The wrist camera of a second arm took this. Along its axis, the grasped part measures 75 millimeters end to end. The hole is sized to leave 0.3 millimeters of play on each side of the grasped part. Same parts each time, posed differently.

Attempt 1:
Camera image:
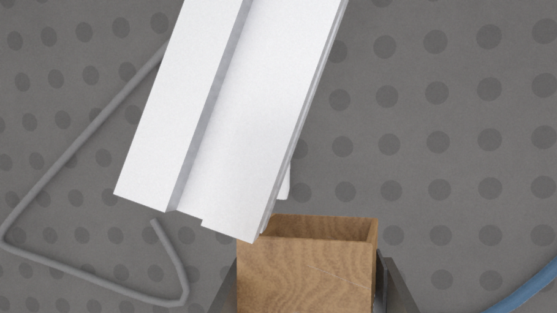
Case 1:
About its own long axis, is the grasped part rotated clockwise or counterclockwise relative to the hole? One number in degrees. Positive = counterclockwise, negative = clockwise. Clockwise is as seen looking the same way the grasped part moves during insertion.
10
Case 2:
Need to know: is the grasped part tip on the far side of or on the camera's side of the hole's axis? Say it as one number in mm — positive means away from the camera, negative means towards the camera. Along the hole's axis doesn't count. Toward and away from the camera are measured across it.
-17.0
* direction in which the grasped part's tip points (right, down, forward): [-0.34, 0.94, -0.02]

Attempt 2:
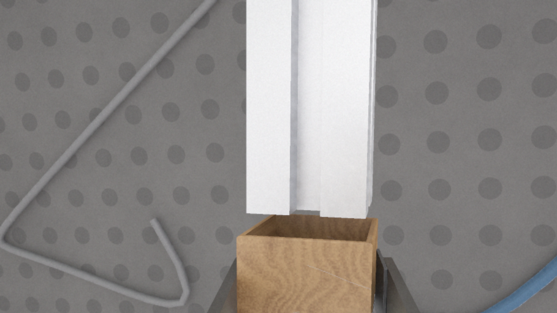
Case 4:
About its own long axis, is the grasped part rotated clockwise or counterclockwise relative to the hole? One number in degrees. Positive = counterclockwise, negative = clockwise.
0
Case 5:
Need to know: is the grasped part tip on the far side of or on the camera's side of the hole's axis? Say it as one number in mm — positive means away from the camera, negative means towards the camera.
0.0
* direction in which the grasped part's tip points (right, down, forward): [-0.01, 1.00, 0.10]

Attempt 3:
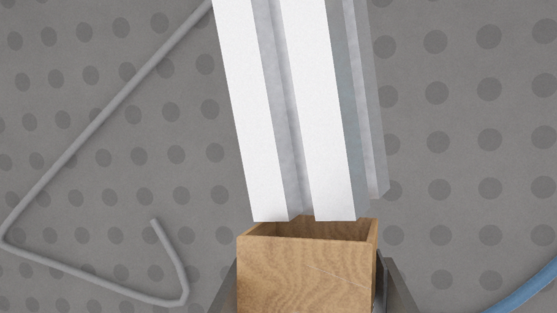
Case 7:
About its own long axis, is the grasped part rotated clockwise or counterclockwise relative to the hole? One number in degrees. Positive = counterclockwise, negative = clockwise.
-16
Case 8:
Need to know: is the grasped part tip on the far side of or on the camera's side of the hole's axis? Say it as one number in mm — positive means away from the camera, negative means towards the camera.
4.0
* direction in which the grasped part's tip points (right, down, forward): [0.16, 0.97, 0.19]

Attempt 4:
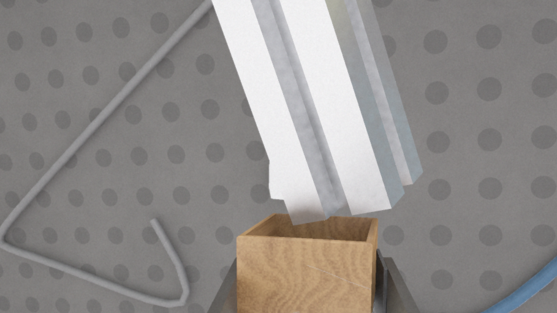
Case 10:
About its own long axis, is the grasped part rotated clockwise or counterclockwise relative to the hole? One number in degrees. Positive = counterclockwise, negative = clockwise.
-19
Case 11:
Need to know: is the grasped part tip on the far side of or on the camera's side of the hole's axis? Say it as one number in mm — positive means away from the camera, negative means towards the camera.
5.6
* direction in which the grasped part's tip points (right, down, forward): [0.32, 0.93, 0.16]

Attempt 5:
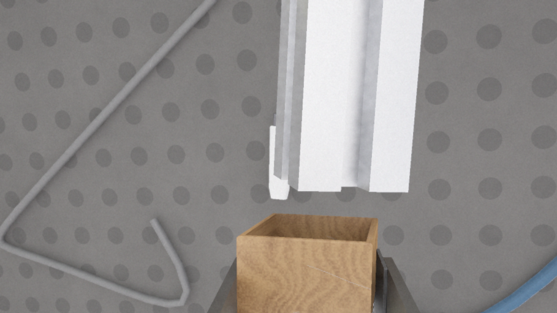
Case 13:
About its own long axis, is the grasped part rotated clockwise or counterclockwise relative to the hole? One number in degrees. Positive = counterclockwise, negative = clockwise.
27
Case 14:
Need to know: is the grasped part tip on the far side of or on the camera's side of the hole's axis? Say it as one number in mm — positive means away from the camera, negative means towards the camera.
3.4
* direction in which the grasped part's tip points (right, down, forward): [-0.06, 0.99, 0.12]

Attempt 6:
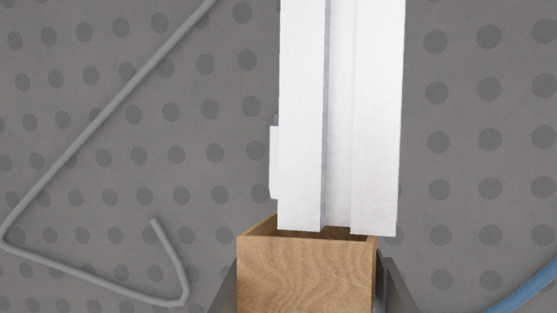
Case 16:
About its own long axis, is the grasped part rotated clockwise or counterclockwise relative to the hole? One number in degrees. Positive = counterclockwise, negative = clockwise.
-1
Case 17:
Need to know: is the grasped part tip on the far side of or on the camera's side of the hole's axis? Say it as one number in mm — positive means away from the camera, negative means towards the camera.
1.9
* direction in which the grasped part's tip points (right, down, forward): [-0.02, 0.99, 0.10]

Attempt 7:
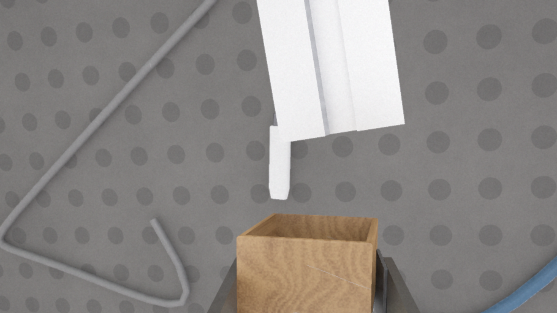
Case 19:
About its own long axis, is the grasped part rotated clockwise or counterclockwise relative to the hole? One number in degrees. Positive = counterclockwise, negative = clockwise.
0
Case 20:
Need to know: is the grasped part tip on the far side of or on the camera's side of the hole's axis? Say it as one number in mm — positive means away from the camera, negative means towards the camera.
-1.8
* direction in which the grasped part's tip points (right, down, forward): [0.16, 0.98, 0.12]

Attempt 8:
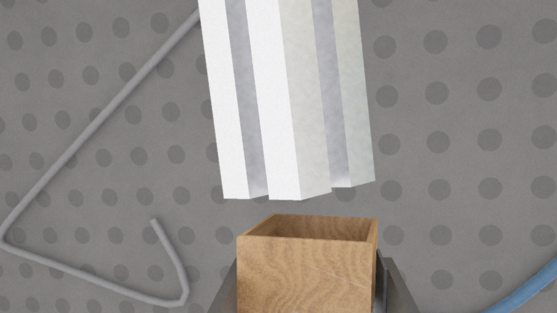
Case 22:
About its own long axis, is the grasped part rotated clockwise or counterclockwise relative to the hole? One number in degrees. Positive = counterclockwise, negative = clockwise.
-33
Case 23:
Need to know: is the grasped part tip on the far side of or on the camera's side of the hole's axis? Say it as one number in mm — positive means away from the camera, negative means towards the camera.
0.2
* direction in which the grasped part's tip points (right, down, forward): [0.11, 0.99, 0.09]
